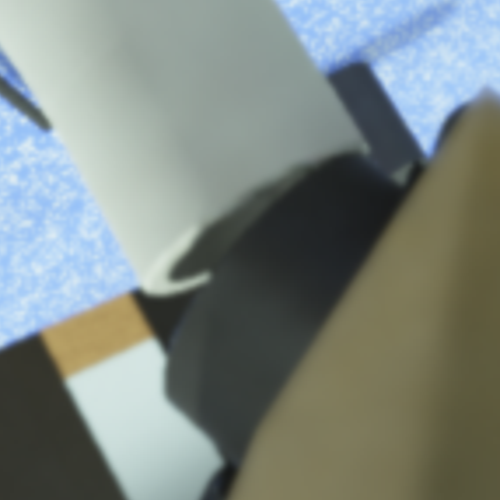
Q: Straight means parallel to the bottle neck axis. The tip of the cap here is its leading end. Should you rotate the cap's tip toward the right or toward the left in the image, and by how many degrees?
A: Toward the right, 18°

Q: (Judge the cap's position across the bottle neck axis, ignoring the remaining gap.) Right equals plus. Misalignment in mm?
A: -2 mm

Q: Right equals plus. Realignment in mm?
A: 2 mm

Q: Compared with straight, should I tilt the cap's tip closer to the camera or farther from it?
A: Closer to the camera.
